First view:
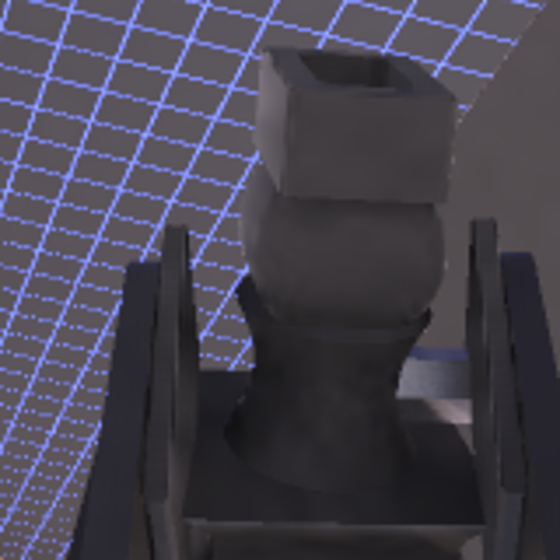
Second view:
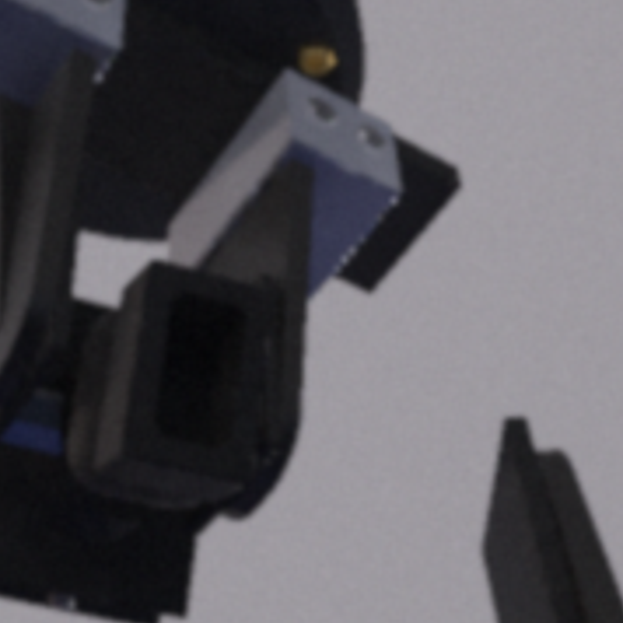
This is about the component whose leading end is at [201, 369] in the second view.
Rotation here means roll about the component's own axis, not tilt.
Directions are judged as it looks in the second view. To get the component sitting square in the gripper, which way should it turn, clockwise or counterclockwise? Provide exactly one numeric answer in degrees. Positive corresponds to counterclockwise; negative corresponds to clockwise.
-8.3
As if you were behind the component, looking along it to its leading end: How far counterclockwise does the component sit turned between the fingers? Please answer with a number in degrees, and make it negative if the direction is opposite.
-8.3
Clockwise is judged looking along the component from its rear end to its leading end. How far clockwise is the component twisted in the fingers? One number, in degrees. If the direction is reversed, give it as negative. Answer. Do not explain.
8.3
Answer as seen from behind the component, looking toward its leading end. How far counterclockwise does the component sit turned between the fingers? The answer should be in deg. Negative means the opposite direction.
-8.3
